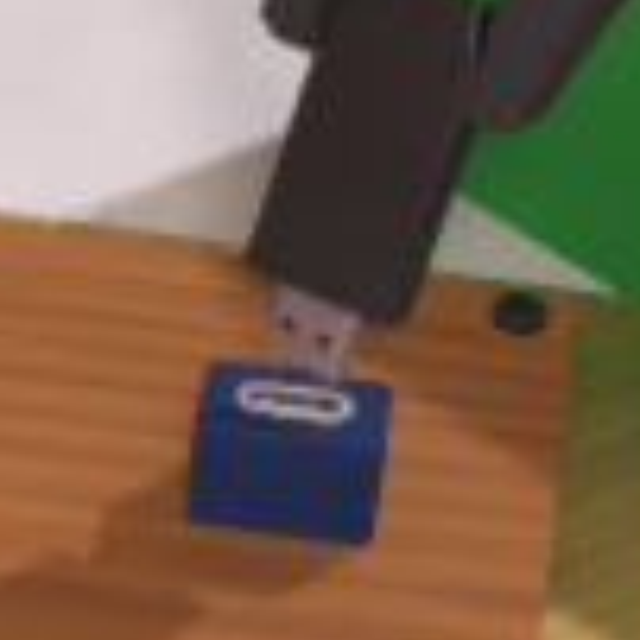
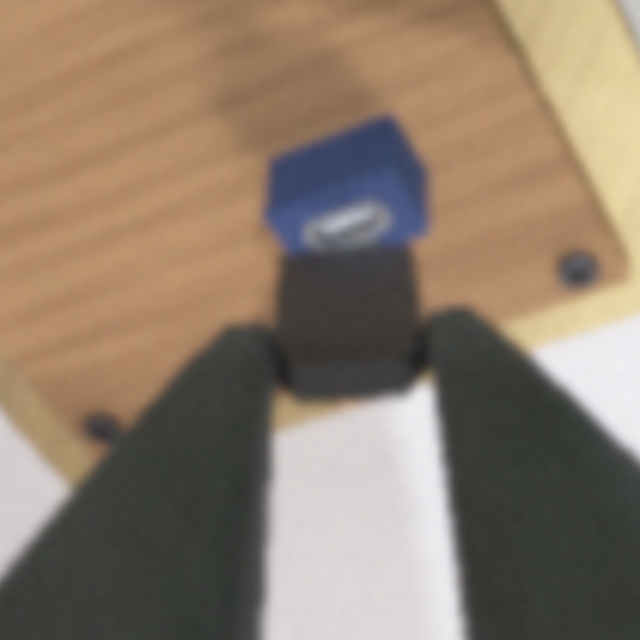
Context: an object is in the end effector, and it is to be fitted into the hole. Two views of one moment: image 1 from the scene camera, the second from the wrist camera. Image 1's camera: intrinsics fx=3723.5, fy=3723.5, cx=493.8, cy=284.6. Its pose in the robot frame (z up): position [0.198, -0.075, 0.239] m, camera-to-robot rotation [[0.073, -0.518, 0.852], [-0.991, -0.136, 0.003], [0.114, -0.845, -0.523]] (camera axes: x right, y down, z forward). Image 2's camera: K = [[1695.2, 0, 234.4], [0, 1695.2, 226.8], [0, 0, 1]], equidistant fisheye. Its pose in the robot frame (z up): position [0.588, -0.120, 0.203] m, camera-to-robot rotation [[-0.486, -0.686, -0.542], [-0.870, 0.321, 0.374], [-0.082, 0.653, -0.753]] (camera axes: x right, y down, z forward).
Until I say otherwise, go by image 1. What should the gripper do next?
Swing the object's rear end 12.7° left and 17.3° toward the camera, pivoting on its tip. Twist it 21.9° counterclockwise, as seen from its rear end. Then slide it straight in.

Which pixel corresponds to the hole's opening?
(294, 402)

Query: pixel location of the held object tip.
(300, 365)

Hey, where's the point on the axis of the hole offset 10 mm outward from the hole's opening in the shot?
(304, 307)

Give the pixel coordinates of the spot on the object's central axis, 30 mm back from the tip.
(409, 51)

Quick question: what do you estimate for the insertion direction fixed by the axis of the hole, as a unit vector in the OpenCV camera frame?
[-0.11, 0.84, 0.52]

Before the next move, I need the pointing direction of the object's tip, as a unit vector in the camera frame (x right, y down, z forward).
[-0.33, 0.92, 0.23]

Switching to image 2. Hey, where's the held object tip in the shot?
(346, 248)

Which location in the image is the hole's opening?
(346, 226)

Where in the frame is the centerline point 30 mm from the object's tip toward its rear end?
(350, 354)

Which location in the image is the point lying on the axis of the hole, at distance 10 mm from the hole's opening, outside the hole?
(343, 284)

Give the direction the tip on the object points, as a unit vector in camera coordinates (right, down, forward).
[0.05, -0.34, 0.94]

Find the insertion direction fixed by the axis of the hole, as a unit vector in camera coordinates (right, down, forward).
[0.08, -0.65, 0.75]

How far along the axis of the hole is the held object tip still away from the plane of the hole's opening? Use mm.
3.9 mm

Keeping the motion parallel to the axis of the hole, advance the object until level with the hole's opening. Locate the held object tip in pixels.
(347, 225)

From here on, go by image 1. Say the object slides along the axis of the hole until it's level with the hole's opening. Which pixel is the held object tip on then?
(296, 402)

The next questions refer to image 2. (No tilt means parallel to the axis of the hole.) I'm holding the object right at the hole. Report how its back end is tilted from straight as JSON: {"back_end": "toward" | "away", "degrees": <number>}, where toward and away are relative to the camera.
{"back_end": "toward", "degrees": 21.3}

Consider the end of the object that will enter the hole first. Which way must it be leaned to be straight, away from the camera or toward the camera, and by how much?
Toward the camera, 21.3°
